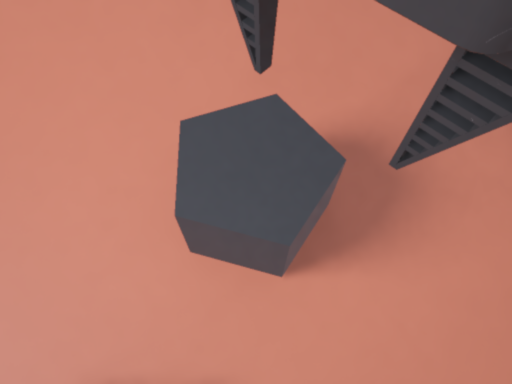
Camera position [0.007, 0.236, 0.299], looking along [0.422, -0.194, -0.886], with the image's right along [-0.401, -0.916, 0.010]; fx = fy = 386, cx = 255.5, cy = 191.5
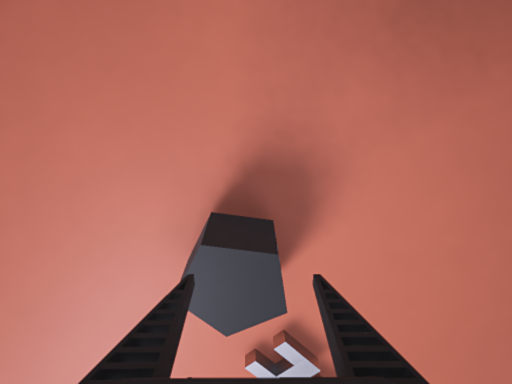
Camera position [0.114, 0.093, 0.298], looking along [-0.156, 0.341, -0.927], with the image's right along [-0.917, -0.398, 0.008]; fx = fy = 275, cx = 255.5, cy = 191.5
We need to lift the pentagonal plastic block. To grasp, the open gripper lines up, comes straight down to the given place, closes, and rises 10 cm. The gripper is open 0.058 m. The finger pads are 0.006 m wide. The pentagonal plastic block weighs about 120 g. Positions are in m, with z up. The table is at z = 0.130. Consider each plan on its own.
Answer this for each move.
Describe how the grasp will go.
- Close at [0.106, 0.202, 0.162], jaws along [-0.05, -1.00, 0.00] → It's held firmly, and lifts cleanly.
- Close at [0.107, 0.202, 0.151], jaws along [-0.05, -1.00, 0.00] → It's held firmly, and lifts cleanly.
